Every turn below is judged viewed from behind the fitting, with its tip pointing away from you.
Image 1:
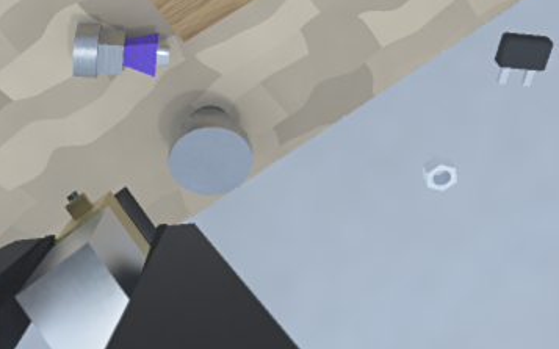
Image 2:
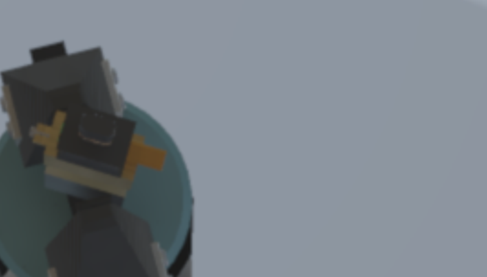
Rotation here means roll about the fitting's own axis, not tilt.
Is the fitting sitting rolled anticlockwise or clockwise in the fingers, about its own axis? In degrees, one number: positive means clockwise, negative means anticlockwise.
-31
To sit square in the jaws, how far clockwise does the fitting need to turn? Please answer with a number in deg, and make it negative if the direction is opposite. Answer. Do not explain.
31
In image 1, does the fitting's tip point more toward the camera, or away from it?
away
